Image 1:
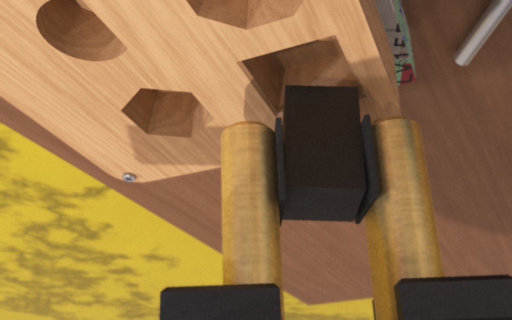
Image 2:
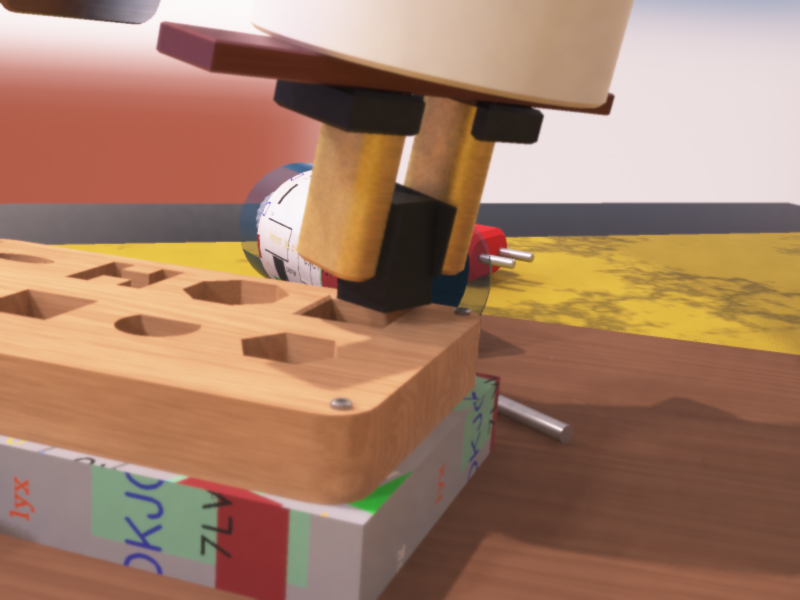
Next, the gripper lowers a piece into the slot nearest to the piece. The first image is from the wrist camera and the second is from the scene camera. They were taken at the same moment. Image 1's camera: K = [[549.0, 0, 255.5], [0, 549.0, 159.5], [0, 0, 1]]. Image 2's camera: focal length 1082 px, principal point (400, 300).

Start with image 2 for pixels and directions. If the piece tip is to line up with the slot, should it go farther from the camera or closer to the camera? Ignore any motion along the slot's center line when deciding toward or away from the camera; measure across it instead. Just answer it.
Farther
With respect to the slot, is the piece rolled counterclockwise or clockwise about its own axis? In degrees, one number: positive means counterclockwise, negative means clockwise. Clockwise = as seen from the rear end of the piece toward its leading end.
-24
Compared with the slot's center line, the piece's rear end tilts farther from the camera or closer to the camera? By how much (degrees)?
0 degrees
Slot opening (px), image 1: (303, 80)
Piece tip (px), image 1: (318, 107)
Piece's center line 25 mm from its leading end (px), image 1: (321, 203)
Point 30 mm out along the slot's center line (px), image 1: (305, 198)
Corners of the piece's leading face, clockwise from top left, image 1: (285, 84), (358, 86), (347, 127), (282, 125)
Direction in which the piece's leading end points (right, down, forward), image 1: [0.03, -0.86, 0.50]
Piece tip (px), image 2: (383, 301)
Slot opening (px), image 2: (355, 310)
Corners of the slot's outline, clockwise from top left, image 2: (295, 313), (331, 295), (411, 307), (380, 327)
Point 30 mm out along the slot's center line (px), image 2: (362, 188)
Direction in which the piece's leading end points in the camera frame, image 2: [-0.07, 0.97, 0.24]
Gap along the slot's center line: 3.1 mm
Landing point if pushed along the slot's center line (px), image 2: (382, 313)
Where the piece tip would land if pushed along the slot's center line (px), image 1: (317, 96)
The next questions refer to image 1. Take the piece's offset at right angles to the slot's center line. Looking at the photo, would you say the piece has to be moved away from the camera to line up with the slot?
No
